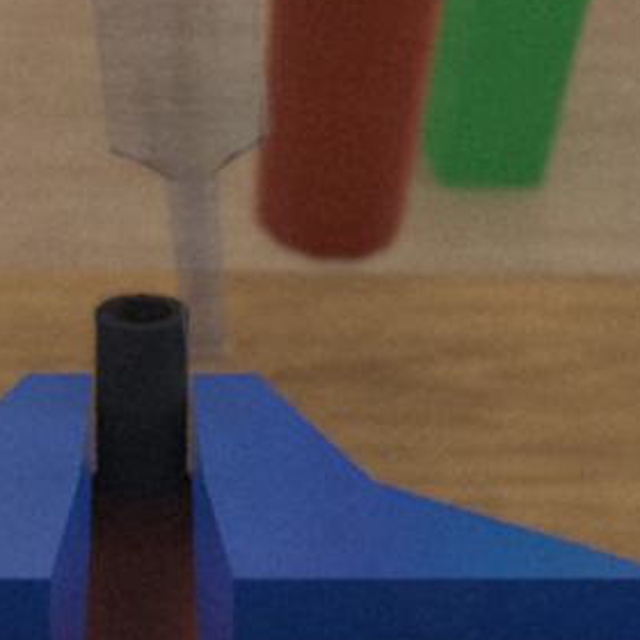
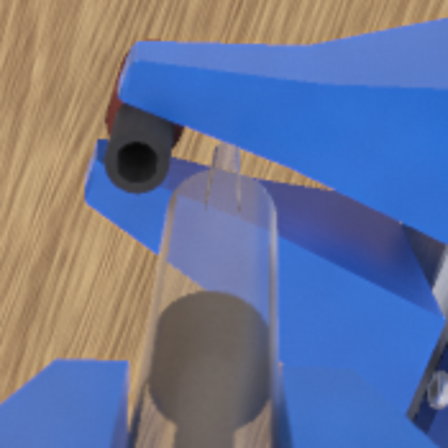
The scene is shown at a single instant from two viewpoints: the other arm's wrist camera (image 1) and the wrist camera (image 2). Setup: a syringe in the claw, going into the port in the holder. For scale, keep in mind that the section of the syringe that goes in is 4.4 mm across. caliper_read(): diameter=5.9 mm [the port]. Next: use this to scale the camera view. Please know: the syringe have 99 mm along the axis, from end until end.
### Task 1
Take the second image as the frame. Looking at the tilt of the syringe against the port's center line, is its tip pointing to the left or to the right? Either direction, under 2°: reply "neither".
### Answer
neither

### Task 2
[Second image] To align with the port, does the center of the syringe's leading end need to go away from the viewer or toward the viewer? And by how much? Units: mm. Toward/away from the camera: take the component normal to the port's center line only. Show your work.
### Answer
The second image: tip at (226, 154), port at (136, 162)
The first image: tip at (207, 352), port at (141, 311)
Let g be the gap along the axis, d the offset away from the second image's camera, and s the offset to the right in the second image
s ≈ 11.9 mm
In the second image it looks -3.3 mm out along the axis: 0.34 g + 0.93 d - 0.1 s = -3.3
In the first image it looks -3.4 mm out along the axis: 0.92 g - 0.1 d - 0.37 s = -3.4
Solving: g = 0.8 mm, d = -2.6 mm
So: 2.6 mm away

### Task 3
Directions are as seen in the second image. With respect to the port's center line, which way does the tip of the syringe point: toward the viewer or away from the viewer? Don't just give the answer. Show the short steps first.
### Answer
If it were straight, the syringe would be seen about 19° from end-on
It's seen about 24° from end-on
Its rear end leans 24 - 19 = 5° away from the viewer, so its tip points toward the viewer
So: toward

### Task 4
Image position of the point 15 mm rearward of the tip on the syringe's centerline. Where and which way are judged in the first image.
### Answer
(191, 180)

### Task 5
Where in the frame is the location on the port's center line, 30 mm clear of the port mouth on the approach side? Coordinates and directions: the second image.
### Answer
(118, 254)

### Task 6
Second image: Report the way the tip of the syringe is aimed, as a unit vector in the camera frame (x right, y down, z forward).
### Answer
[0.06, -0.28, 0.96]

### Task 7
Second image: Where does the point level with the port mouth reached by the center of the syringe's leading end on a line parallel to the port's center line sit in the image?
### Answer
(226, 152)

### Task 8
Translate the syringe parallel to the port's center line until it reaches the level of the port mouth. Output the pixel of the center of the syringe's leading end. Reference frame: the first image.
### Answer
(207, 362)

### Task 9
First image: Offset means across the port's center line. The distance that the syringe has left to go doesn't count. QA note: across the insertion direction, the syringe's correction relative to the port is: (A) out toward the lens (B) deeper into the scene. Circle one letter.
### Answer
B

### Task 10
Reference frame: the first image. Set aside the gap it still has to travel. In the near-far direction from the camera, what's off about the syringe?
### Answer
It's too near the camera.
